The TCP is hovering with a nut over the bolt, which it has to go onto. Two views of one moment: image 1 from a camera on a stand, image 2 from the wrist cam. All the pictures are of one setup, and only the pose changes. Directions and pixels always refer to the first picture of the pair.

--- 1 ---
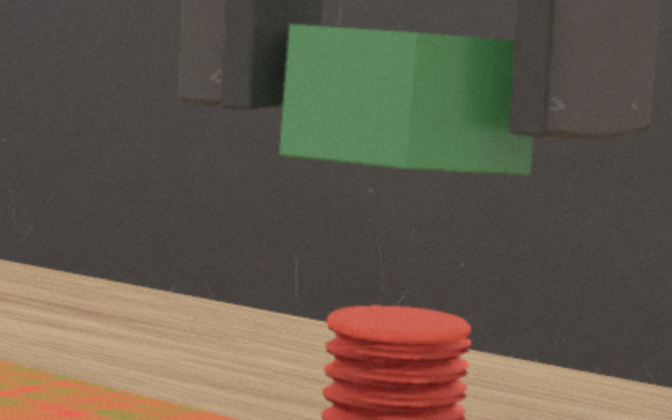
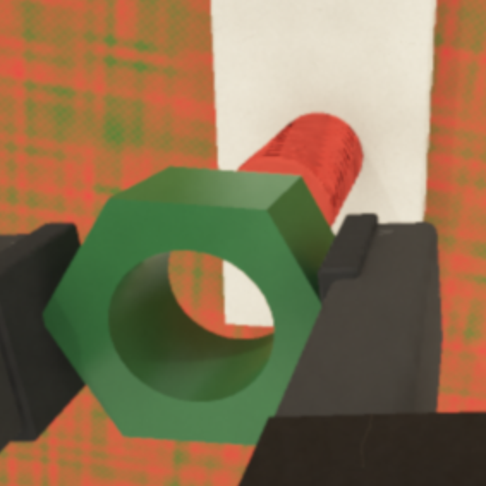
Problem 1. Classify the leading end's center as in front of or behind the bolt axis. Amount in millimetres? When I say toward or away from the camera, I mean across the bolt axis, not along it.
In front, 2.3 mm

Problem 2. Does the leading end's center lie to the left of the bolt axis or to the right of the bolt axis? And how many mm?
Left, 1.0 mm

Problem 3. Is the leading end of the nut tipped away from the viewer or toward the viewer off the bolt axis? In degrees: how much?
Toward, 4 degrees
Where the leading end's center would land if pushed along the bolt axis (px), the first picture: (392, 320)
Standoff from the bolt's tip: 25.8 mm

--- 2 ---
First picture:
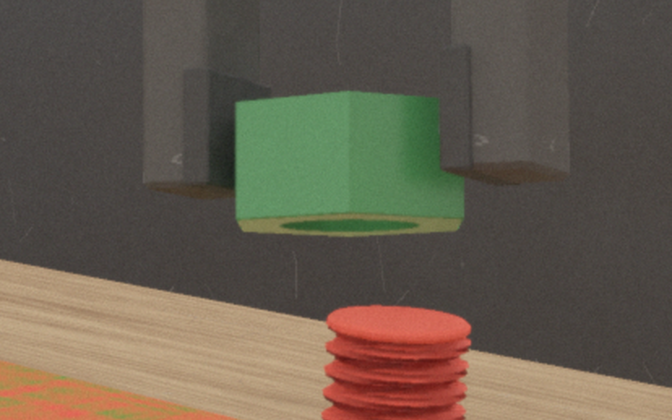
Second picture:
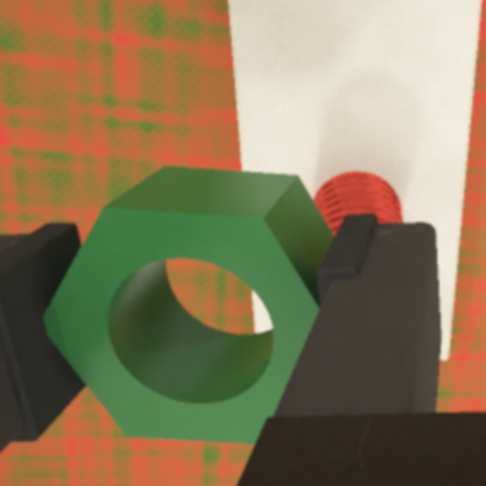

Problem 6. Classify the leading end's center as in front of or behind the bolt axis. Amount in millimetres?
Behind, 27.4 mm

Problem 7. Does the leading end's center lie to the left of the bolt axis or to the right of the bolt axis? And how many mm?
Left, 9.2 mm

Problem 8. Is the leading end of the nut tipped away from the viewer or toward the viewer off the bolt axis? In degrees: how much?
Toward, 13 degrees
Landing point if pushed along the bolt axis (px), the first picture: (345, 286)
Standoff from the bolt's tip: 10.8 mm

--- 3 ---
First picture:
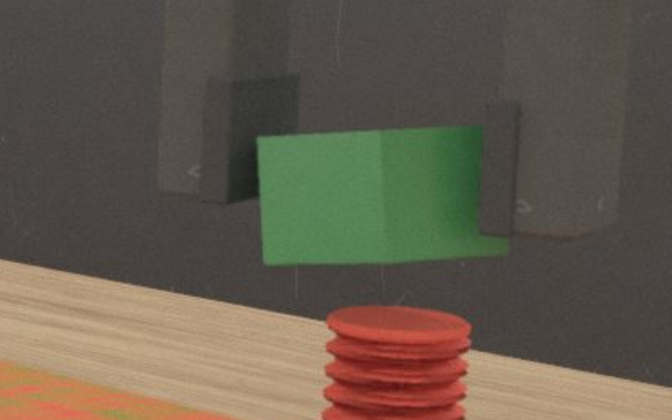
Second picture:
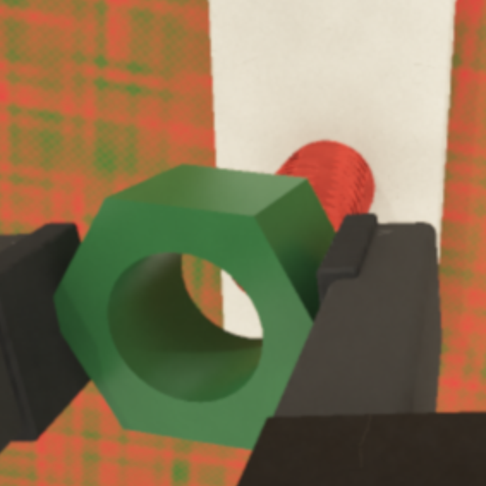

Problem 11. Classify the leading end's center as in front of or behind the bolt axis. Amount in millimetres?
Behind, 2.4 mm

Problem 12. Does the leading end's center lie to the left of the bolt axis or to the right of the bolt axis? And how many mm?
Left, 2.9 mm

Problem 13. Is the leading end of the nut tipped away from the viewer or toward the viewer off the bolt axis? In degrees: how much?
Toward, 6 degrees
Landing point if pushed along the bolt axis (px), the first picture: (381, 314)
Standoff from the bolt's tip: 9.7 mm
